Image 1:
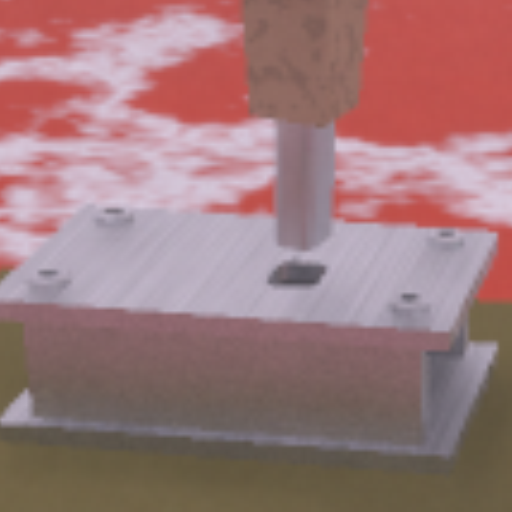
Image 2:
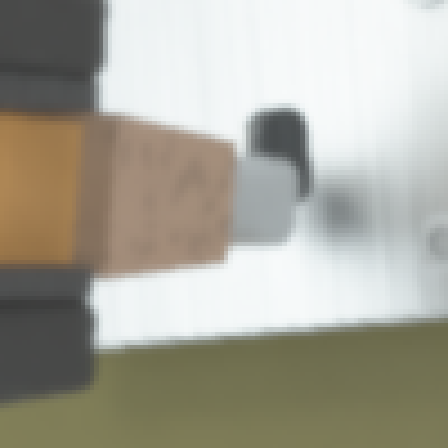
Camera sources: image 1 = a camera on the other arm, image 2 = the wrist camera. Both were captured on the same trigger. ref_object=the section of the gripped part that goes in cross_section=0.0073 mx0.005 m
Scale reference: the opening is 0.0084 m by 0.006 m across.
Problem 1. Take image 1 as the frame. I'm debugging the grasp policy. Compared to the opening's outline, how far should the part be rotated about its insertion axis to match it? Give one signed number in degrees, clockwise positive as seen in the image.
-10°
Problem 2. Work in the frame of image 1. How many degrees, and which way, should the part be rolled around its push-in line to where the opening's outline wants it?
10° counterclockwise.
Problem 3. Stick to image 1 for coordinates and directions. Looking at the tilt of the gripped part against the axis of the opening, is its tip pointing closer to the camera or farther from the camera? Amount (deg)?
Farther, 1 deg
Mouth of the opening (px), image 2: [277, 156]
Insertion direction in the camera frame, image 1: [-0.04, 0.92, 0.40]
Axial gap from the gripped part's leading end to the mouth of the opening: 6 mm
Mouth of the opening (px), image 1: [296, 273]
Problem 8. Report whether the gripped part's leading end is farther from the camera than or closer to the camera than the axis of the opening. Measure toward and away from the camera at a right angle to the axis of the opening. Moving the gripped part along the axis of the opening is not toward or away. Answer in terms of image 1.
Closer
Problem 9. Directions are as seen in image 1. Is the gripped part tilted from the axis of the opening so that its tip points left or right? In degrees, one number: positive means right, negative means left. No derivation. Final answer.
-2
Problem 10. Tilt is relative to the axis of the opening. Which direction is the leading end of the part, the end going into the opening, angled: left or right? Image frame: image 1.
left
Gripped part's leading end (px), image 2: [270, 203]
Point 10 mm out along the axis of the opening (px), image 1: [294, 192]
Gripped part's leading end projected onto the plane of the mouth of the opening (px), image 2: [304, 205]
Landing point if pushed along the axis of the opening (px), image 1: [305, 288]
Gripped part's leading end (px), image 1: [304, 239]
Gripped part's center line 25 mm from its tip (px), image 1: [305, 24]
